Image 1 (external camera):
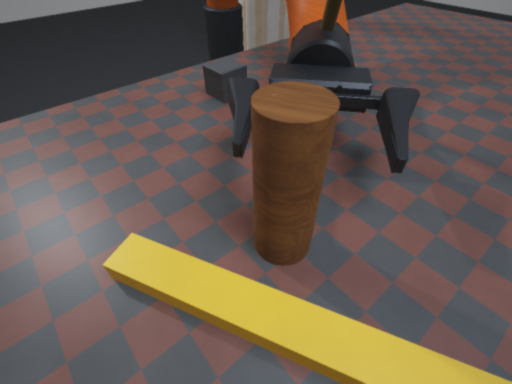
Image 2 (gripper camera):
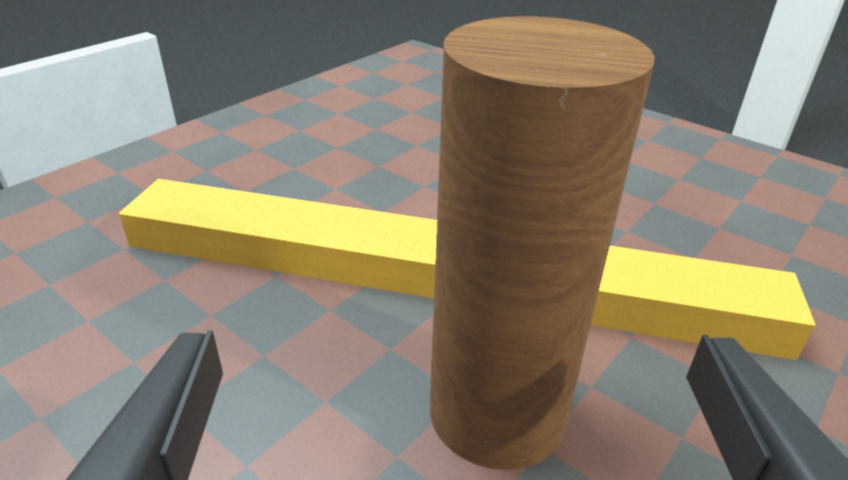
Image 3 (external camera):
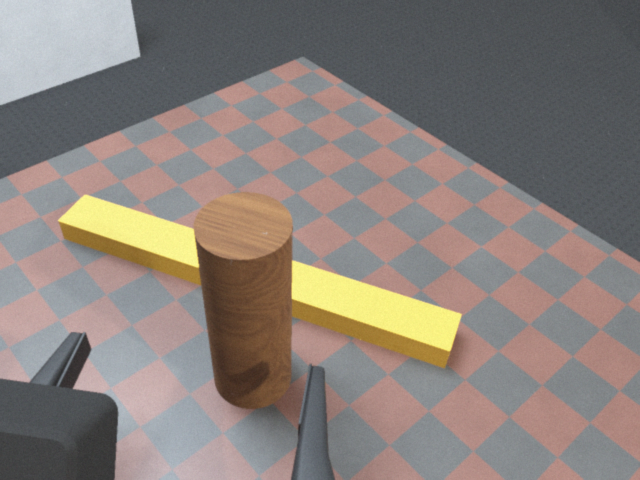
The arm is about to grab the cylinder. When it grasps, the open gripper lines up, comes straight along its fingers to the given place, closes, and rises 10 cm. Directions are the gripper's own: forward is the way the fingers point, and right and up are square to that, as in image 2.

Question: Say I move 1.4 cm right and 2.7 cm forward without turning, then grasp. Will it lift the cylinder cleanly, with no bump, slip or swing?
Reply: Yes.

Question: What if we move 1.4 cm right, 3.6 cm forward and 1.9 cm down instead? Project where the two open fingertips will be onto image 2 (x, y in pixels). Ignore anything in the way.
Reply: (315, 305) and (679, 309)

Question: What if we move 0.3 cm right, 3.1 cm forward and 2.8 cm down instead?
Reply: (274, 343) and (637, 346)

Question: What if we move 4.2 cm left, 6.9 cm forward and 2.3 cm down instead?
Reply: (156, 245) and (470, 248)
